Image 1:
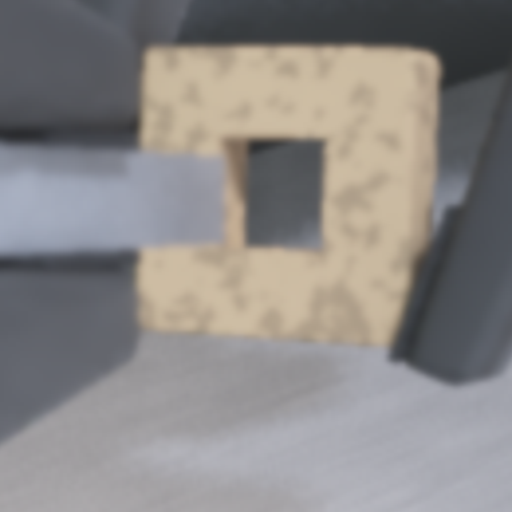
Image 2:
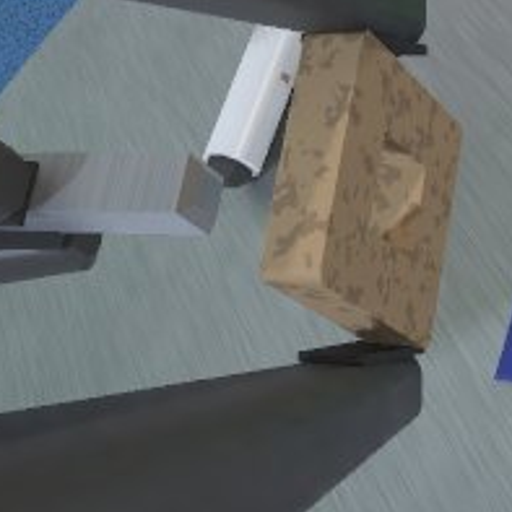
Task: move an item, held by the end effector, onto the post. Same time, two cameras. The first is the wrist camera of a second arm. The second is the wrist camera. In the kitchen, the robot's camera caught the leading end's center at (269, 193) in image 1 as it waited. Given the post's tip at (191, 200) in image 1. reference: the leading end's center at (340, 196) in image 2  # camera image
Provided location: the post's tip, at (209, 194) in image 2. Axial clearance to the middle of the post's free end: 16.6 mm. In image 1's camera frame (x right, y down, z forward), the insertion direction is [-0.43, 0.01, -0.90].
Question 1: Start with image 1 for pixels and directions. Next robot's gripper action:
Roll the item 2 deg clockwise, as seen from its back end. Then push it straight on.
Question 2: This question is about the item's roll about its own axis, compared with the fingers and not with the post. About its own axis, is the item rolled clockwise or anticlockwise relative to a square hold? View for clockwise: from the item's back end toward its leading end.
Clockwise
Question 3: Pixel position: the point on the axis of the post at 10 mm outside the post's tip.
(238, 200)
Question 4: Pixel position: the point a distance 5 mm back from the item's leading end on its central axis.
(290, 193)
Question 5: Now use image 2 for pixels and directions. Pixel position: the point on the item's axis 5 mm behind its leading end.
(383, 196)
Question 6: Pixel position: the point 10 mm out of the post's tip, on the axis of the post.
(288, 195)
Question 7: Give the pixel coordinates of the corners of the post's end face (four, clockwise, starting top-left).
(203, 168), (224, 183), (215, 219), (195, 205)
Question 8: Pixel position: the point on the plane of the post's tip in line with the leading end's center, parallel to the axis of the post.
(206, 194)
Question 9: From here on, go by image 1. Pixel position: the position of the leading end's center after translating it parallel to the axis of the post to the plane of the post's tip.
(194, 192)
